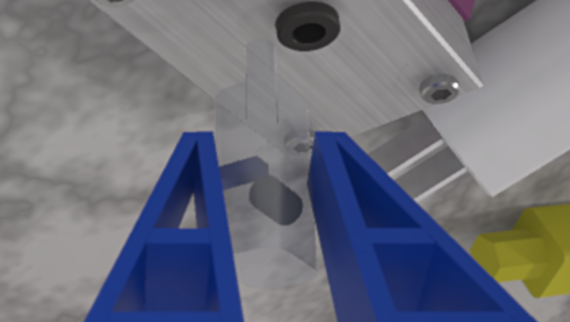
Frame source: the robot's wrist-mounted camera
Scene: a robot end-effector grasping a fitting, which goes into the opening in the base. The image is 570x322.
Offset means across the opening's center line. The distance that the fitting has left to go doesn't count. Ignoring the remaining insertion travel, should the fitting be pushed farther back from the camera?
Yes.
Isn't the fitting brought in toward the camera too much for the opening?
Yes
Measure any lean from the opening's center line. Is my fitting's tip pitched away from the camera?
No.
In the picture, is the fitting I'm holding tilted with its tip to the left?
No
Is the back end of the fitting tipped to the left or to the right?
left
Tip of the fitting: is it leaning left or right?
Right.
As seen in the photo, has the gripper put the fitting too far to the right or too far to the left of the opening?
It has put it too far to the left.
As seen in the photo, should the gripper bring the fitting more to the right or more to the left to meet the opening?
It should bring it more to the right.
